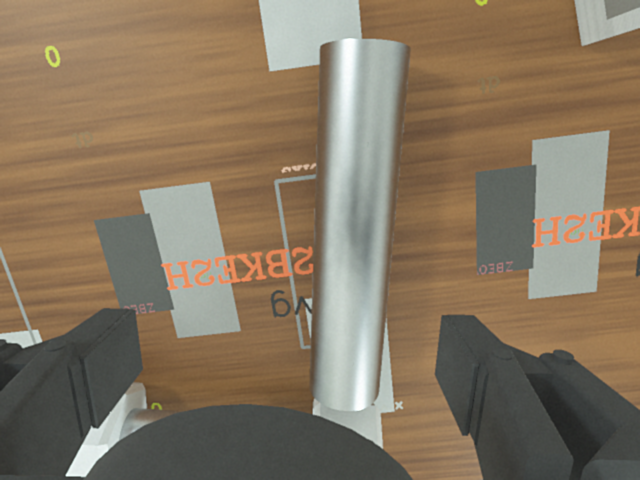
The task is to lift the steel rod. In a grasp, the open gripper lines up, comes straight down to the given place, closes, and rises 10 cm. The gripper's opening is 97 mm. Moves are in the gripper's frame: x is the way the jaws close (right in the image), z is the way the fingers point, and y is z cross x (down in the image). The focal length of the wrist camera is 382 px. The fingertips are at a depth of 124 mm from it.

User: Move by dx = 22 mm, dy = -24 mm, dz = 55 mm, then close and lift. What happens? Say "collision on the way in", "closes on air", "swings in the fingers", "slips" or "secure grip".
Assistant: slips
